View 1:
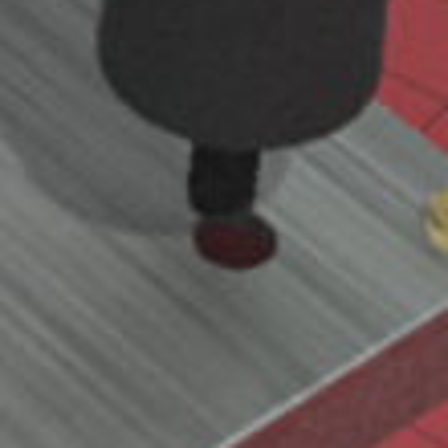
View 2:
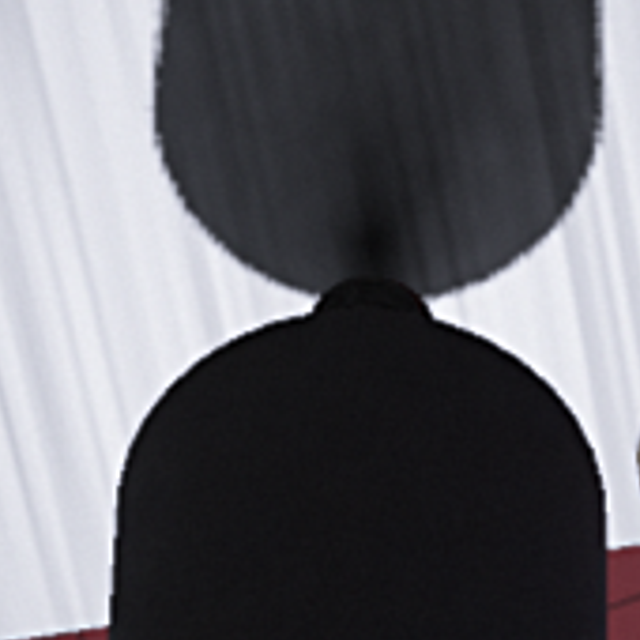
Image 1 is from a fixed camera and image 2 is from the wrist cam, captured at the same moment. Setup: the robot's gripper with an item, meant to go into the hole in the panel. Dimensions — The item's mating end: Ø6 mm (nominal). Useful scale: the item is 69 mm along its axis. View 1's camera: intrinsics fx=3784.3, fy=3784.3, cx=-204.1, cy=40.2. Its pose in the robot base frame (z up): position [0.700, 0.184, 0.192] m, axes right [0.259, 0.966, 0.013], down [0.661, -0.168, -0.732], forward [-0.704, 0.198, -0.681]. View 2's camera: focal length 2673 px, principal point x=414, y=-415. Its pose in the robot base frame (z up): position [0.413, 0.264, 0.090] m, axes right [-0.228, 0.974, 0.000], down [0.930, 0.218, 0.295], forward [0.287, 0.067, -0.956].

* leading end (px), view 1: x=220, y=199
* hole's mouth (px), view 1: x=234, y=239
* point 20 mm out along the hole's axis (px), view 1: x=257, y=68
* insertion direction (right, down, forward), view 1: [-0.01, 0.73, 0.68]
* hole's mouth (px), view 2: x=370, y=334
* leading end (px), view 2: x=367, y=320
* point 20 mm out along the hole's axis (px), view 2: x=364, y=568
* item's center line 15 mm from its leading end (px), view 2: x=362, y=492
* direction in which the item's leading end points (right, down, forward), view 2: [0.00, -0.29, 0.96]
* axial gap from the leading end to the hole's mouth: 3 mm
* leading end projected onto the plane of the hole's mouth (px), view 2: x=368, y=294
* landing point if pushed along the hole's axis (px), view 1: x=217, y=220
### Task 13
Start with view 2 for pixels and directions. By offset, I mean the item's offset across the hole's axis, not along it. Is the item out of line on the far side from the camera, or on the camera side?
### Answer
On the camera side, 3 mm.
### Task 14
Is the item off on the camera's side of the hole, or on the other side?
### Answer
the camera's side
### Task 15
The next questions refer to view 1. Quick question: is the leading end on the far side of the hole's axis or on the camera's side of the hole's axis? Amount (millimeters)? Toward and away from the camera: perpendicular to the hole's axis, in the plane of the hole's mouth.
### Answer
2 mm to the far side
